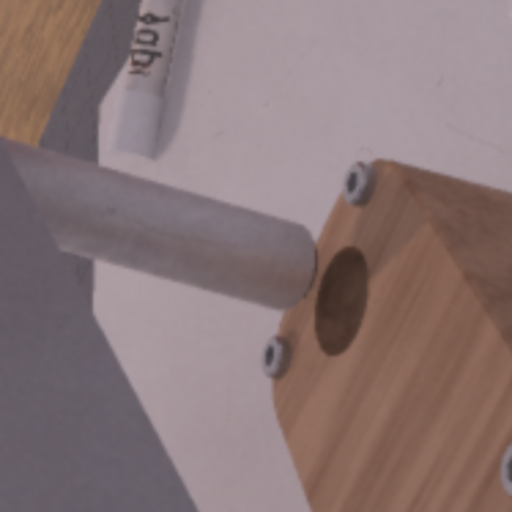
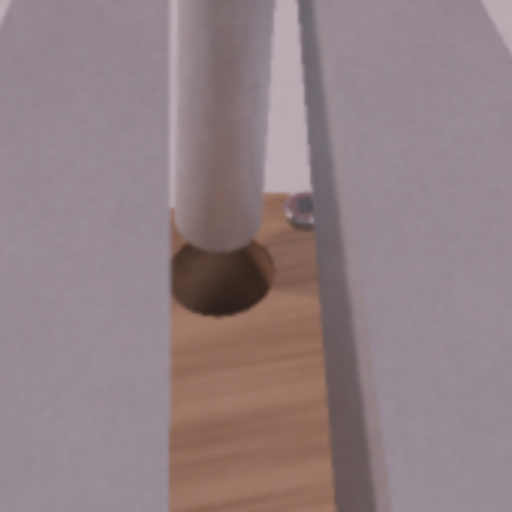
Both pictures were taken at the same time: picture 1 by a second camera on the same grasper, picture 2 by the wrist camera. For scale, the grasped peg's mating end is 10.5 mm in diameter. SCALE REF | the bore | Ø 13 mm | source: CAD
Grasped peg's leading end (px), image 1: (297, 269)
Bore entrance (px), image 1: (340, 300)
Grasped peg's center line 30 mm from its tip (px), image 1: (67, 203)
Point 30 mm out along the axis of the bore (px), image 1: (95, 236)
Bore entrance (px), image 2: (220, 273)
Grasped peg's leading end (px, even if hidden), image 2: (217, 221)
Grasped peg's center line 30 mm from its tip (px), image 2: (224, 39)
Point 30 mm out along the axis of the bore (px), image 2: (201, 76)
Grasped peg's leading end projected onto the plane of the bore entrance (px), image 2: (220, 250)
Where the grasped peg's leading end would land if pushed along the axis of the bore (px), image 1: (334, 279)
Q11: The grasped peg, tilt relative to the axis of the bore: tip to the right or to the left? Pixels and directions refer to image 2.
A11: Left
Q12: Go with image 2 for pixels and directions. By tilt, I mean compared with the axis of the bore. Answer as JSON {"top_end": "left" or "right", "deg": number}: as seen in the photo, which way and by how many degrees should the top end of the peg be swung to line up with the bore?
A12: {"top_end": "left", "deg": 5.2}
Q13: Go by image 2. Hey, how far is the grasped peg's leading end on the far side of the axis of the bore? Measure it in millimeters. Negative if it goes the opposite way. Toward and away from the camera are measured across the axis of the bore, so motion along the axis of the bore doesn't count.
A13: 3.6
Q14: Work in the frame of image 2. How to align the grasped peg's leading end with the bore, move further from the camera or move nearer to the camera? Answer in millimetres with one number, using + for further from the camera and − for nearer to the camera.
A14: -3.6
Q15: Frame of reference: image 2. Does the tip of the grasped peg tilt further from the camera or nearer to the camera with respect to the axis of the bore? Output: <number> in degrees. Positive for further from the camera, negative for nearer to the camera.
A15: 5.9
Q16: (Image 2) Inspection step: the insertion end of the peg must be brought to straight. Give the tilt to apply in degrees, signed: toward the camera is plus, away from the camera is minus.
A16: 5.9°
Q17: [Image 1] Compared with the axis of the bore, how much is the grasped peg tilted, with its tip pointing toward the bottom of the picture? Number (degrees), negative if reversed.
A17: 1.0
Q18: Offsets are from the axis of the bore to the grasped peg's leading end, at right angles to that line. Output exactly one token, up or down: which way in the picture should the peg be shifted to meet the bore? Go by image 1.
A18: down
